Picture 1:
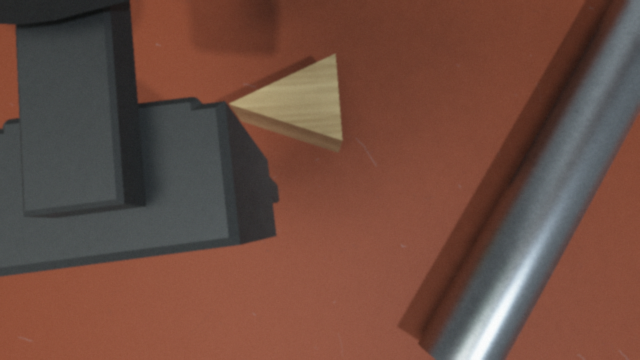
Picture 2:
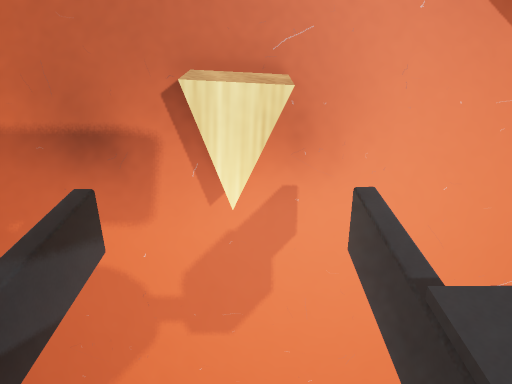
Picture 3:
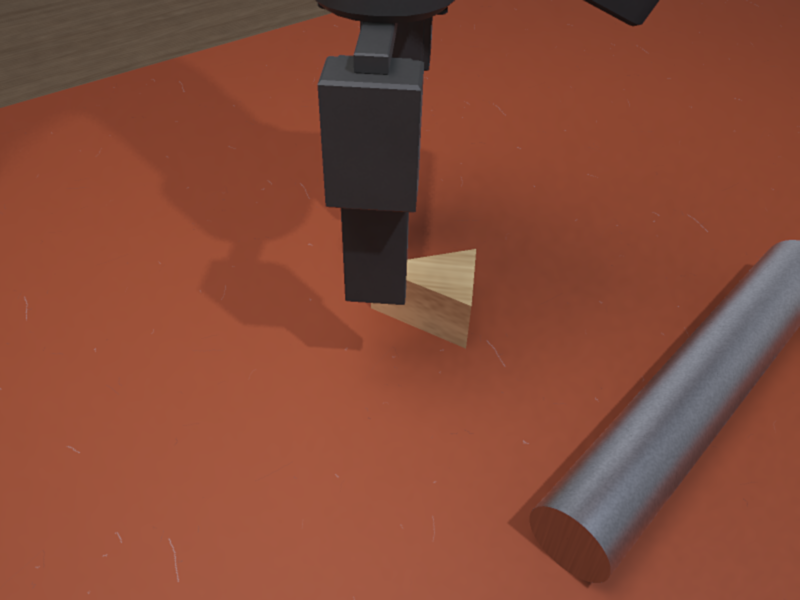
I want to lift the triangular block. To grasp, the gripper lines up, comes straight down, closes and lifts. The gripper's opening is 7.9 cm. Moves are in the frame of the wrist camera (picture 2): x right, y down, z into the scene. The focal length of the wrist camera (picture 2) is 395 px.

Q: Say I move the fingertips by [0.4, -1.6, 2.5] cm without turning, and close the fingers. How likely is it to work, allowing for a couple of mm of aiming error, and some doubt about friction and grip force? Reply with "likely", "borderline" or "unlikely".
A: likely
